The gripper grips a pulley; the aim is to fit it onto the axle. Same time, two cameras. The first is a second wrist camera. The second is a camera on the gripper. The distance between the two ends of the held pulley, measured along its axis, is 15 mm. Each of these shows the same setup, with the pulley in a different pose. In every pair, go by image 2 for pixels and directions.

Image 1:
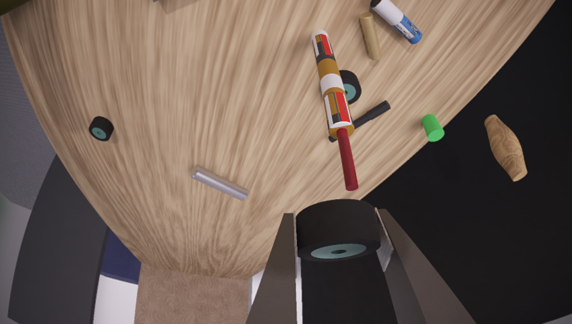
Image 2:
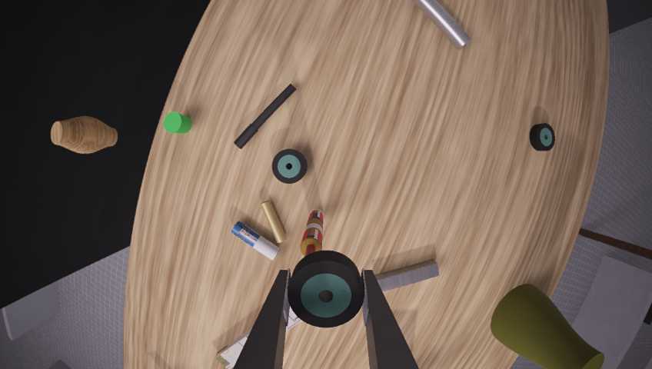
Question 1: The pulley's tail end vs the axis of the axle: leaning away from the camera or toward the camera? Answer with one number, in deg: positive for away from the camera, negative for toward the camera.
0.0
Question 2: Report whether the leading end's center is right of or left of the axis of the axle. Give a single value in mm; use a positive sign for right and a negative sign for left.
+9.4
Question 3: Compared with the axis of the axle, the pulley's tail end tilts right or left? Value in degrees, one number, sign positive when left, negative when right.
0.0
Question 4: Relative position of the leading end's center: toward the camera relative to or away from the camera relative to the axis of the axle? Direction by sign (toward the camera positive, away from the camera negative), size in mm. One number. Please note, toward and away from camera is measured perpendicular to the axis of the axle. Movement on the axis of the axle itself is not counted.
-0.9
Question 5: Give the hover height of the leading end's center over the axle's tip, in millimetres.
13.5 mm

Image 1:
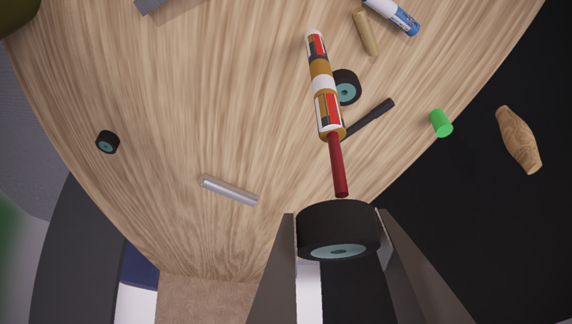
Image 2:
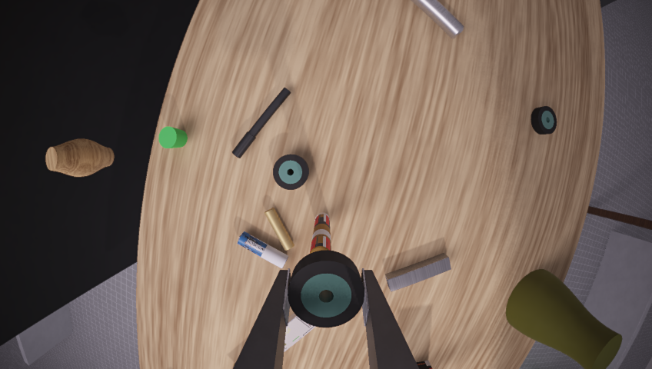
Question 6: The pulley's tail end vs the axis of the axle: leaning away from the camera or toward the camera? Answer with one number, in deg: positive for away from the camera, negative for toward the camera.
-0.7
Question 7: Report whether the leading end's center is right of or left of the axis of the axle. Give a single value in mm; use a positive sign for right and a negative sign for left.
+3.1
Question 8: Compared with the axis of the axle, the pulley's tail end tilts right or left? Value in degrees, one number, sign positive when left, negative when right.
-0.8
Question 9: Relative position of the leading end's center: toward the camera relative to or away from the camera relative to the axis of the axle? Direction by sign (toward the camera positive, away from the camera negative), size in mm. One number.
+2.4
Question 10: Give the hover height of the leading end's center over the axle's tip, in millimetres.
8.0 mm

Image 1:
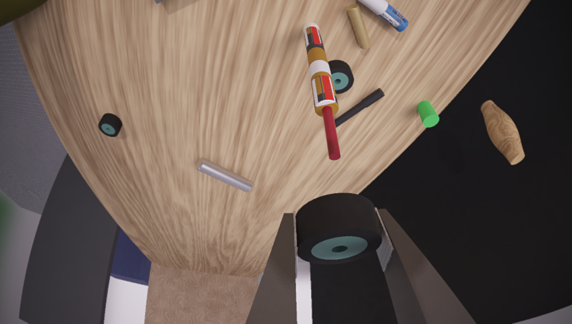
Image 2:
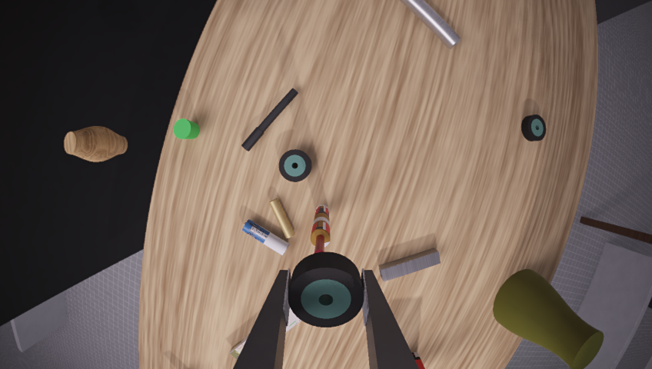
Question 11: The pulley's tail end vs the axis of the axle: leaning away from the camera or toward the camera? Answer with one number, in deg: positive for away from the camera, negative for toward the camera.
+8.6
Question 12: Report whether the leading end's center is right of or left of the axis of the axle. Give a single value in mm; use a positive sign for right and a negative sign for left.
+3.9
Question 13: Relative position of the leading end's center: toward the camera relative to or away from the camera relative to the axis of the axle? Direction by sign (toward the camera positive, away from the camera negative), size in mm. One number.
-2.7
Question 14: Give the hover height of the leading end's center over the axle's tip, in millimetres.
31.0 mm
